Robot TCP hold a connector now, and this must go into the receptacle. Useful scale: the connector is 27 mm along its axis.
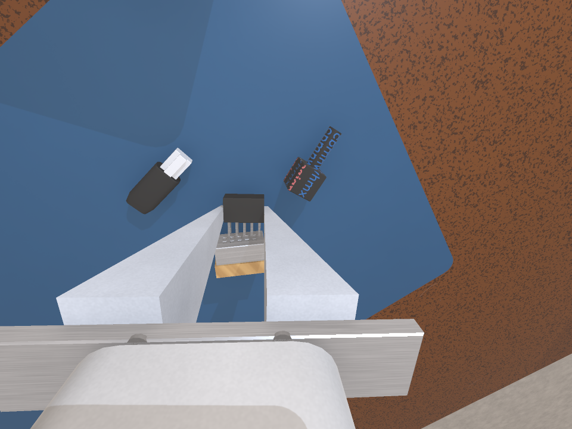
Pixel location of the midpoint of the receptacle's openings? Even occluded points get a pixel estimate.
(239, 239)
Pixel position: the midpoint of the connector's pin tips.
(244, 234)
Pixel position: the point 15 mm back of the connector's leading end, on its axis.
(244, 213)
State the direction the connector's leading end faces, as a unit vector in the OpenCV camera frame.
[-0.04, 0.94, 0.34]
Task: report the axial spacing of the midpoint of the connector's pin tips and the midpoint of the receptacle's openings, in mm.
2.8
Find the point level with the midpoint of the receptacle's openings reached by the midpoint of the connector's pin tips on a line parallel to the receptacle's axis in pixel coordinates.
(244, 237)
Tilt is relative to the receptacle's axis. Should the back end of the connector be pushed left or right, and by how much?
Left, 4°
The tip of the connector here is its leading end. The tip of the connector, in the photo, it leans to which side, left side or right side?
left
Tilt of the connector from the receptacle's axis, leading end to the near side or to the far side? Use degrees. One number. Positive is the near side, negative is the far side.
6
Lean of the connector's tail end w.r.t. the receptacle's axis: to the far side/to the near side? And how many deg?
6° to the far side
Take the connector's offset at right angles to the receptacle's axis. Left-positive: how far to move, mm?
3.8 mm
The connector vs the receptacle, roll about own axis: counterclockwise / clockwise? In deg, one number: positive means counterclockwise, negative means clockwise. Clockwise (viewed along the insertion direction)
-5
